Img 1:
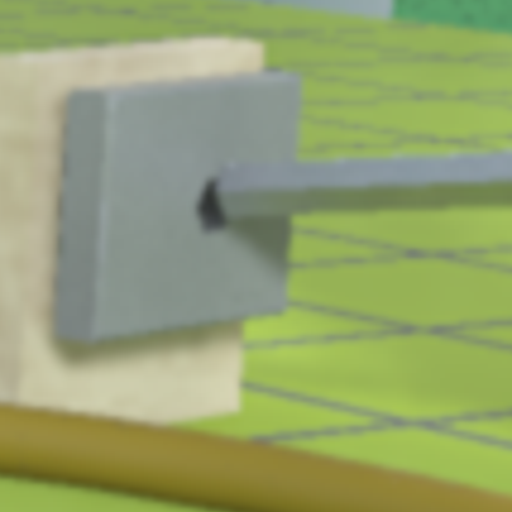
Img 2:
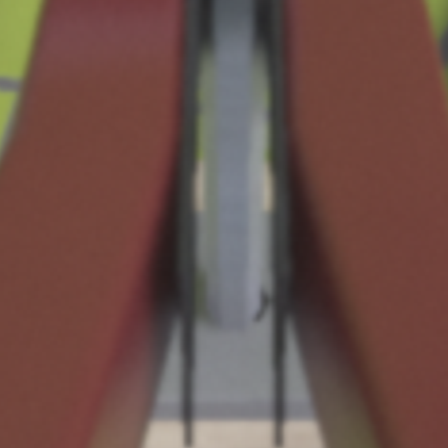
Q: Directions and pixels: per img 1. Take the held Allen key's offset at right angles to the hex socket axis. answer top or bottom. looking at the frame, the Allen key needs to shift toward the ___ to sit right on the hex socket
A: bottom
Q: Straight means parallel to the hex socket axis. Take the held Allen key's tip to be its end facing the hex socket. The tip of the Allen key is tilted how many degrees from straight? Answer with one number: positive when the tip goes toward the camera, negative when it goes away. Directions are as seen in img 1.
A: +4°
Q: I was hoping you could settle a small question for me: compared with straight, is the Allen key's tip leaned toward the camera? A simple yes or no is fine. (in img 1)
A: Yes
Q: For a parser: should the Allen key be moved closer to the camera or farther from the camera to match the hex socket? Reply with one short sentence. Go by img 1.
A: It should be moved closer to the camera.
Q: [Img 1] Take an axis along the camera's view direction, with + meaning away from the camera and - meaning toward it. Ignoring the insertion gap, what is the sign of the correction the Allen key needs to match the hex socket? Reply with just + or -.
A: -
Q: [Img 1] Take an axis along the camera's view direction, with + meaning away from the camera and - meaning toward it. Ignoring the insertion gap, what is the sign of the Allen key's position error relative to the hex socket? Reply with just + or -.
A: +
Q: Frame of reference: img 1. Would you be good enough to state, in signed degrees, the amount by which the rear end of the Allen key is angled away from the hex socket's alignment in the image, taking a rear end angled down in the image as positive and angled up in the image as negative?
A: -8°
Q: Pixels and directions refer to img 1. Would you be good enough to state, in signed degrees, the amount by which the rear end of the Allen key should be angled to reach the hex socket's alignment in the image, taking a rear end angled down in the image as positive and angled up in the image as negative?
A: +8°
